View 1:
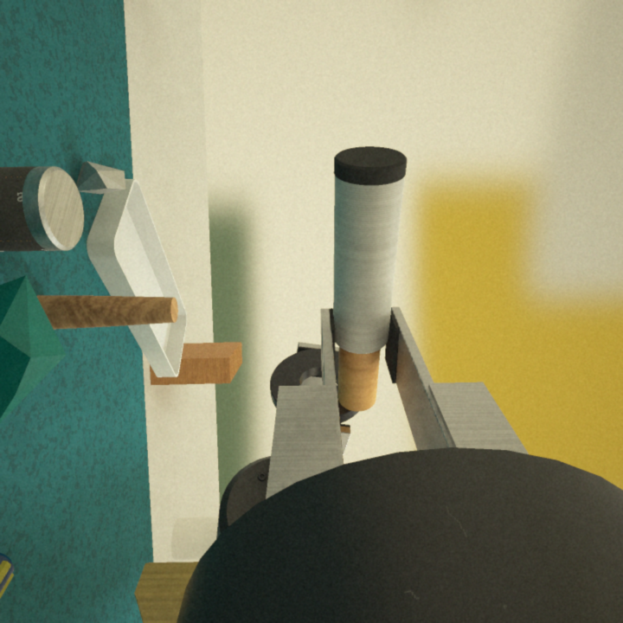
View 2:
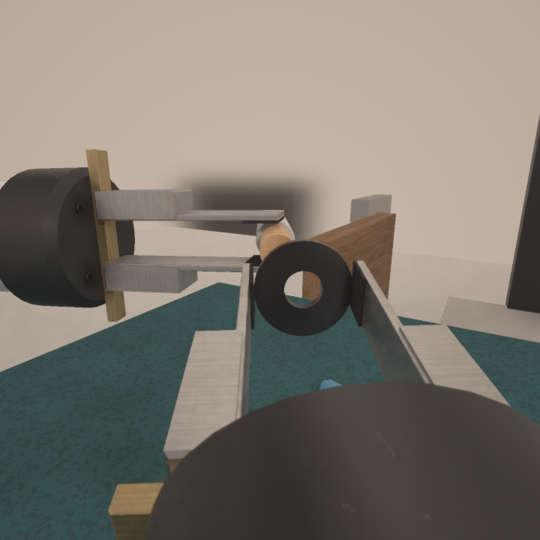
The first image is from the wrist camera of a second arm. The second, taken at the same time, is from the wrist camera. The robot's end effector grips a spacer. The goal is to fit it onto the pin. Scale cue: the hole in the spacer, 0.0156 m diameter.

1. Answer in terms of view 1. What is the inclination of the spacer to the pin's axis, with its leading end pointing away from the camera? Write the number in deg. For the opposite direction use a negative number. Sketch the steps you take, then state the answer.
Leading end at (318, 380)
10 mm back along its center line: (319, 397)
If it were straight, that would be at (319, 397)
The difference has a component of 0.1 px farther from the camera
At about 1.77 px/mm, that's 0.1 / 1.77 = 0.1 mm
Its back end leans asin(0.1 / 10) = 1° that way, so its leading end points closer to the camera
=> -1
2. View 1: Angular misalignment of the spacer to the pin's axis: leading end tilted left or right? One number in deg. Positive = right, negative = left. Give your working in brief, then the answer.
Leading end at (318, 380)
10 mm back along its center line: (319, 397)
If it were straight, that would be at (319, 397)
The difference has a component of 0.0 px left
At about 2.37 px/mm, that's 0.0 / 2.37 = 0.0 mm
Its back end leans asin(0.0 / 10) = 0° that way
=> 0
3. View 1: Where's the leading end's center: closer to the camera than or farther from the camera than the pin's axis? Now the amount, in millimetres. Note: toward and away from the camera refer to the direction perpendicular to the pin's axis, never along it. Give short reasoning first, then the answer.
Leading end at (318, 380), pin at (356, 396)
Gap along the axis ≈ 0.5 mm
Pushed straight on, it lands at (318, 379)
Its miss has a component of 16.3 px farther from the camera
Scale that way ≈ 1.83 px/mm
Offset = 16.3 / 1.83 = 8.9 mm
=> Farther, 8.9 mm
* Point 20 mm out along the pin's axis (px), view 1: (355, 430)
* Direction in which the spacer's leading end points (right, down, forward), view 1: [-0.02, -0.81, -0.59]
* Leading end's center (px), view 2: (302, 286)
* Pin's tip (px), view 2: (277, 252)
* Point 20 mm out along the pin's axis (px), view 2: (280, 263)
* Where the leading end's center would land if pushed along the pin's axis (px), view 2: (302, 286)
